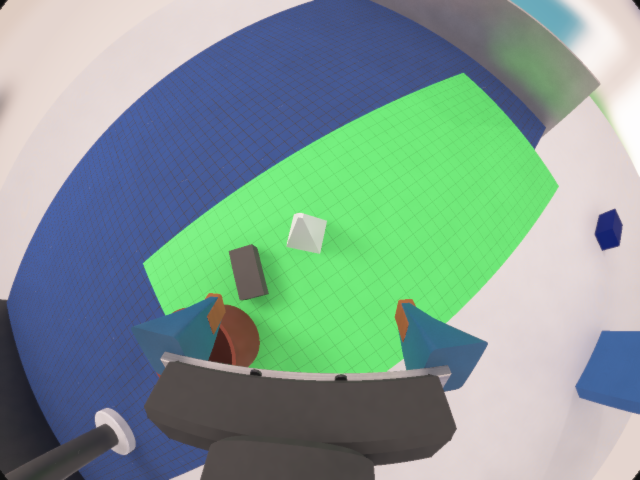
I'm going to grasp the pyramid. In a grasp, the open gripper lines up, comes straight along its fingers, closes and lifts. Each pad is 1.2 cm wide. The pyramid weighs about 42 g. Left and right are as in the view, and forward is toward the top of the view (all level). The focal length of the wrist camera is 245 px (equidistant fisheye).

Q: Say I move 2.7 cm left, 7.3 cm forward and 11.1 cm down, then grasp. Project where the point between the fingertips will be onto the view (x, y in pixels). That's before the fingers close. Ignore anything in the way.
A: (290, 233)

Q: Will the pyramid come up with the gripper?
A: Yes.
